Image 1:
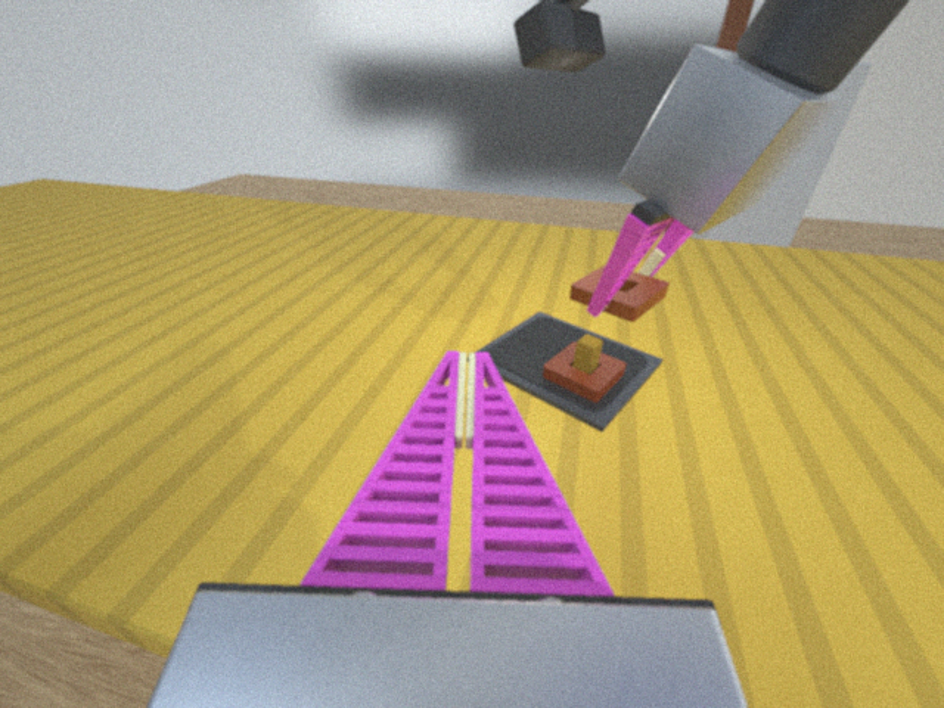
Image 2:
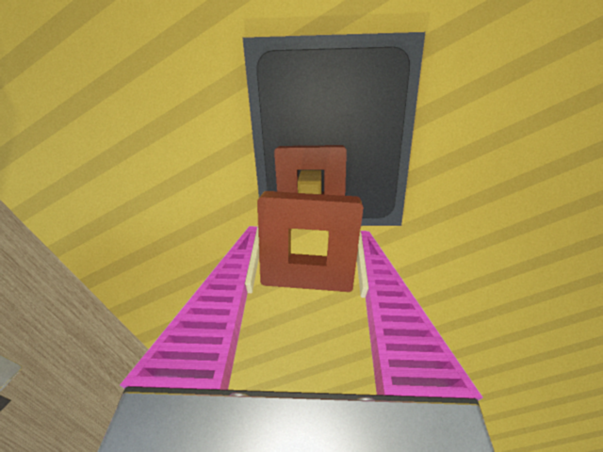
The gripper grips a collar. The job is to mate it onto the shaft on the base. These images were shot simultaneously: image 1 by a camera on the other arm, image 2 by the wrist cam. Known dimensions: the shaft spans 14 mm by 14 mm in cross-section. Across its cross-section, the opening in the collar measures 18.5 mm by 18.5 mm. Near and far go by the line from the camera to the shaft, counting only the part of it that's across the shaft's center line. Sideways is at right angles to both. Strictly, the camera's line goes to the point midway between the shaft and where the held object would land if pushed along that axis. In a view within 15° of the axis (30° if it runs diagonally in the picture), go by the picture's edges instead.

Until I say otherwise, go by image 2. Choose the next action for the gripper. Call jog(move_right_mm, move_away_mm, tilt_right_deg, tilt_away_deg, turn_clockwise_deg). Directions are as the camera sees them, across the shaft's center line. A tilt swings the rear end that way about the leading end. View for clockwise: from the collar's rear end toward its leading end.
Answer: jog(-3.2, -11.6, 2, 1, -3)
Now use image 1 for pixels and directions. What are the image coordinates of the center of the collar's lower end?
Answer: (617, 297)
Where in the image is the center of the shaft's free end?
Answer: (590, 339)
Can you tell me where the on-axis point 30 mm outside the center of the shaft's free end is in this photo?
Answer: (597, 303)
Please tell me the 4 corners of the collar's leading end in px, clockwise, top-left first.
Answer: (567, 299), (604, 277), (666, 296), (633, 323)
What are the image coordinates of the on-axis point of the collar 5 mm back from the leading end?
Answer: (618, 291)
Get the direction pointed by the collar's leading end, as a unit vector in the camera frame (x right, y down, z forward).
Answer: [0.03, 0.82, 0.58]
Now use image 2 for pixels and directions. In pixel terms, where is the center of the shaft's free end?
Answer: (309, 193)
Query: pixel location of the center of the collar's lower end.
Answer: (309, 238)
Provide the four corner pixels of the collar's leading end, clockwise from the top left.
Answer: (262, 190), (361, 196), (351, 280), (264, 274)
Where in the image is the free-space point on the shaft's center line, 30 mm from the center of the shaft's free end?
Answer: (306, 210)
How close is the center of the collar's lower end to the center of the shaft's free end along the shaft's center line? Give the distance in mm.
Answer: 37 mm
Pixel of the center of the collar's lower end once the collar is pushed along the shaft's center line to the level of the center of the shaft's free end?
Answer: (312, 211)
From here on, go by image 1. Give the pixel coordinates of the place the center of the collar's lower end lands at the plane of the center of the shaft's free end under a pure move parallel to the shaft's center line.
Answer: (606, 344)
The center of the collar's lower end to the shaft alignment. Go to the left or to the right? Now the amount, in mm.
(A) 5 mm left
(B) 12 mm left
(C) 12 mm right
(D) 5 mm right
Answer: B
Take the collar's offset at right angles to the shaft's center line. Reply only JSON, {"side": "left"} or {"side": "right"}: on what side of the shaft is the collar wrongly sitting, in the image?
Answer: {"side": "right"}
